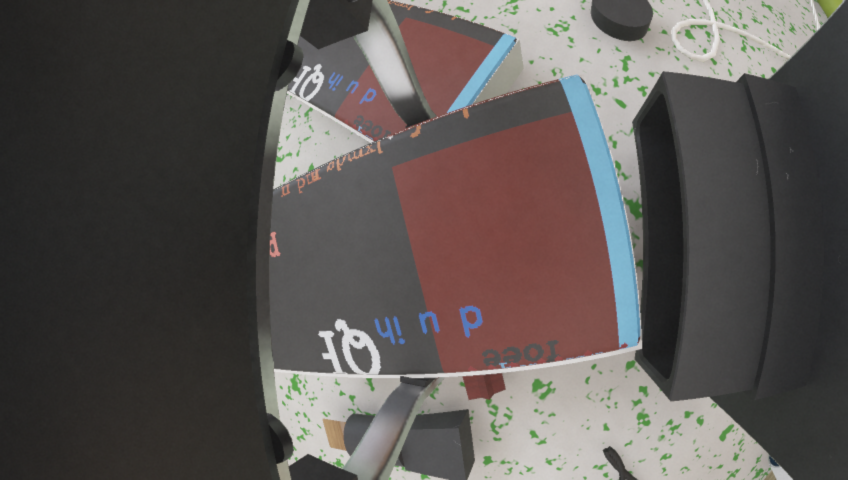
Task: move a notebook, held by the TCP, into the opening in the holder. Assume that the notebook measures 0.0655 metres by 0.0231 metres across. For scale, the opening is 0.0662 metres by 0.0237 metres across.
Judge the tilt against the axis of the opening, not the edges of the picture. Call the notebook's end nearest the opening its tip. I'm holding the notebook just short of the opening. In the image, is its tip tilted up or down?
Up
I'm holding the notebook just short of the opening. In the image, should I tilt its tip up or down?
Down
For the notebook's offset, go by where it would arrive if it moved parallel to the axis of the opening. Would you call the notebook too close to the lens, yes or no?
No
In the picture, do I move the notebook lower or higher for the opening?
Move it lower in the picture.
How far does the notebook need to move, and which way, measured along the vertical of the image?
6.1 mm toward the bottom
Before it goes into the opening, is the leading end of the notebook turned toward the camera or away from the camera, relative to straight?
toward
